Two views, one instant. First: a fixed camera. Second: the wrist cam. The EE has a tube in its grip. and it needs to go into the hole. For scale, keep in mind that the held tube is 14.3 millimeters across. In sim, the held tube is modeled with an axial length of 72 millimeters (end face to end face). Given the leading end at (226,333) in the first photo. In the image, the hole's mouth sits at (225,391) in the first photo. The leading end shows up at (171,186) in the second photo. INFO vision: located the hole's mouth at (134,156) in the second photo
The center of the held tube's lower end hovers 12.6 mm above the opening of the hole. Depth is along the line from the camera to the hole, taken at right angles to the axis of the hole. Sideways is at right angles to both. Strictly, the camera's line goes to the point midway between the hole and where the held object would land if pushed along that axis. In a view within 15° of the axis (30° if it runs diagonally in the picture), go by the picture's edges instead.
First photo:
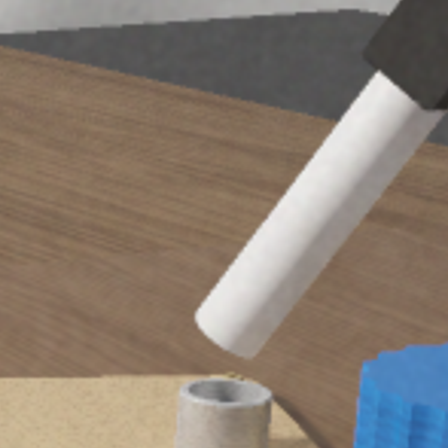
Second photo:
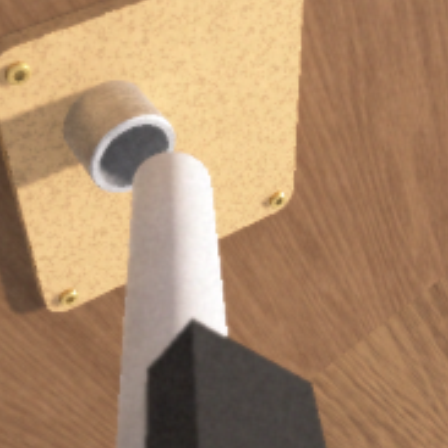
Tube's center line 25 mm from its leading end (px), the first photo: (300,236)
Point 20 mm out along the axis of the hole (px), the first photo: (233,294)
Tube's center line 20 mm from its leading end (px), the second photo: (172,245)
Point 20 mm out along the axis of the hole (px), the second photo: (185,222)
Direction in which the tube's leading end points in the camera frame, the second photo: [-0.02, -0.42, 0.91]
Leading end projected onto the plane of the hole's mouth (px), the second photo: (140,146)
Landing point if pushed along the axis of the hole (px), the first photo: (221,394)

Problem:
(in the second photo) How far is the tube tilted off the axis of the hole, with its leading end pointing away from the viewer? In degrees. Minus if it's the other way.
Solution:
27

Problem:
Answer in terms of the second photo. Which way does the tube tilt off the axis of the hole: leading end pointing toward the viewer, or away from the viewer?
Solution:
Away

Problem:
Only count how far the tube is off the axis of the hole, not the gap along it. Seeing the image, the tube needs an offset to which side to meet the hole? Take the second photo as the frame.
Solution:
The left

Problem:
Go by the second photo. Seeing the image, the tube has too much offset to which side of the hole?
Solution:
The right

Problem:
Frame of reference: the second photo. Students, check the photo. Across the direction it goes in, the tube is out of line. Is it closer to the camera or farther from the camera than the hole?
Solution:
Closer

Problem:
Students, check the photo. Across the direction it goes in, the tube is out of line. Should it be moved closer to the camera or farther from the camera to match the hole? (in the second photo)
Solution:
Farther

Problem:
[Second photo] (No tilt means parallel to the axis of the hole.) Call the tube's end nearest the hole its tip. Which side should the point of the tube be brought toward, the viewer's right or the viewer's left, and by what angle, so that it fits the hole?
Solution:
The viewer's left, 17°

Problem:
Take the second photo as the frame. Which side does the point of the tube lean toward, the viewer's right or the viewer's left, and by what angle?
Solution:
The viewer's right, 17°

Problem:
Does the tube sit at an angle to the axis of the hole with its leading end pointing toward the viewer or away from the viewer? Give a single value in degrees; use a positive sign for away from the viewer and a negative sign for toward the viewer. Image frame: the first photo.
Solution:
11

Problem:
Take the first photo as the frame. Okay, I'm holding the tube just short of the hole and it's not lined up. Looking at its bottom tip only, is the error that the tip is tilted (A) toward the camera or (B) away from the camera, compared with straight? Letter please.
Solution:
B
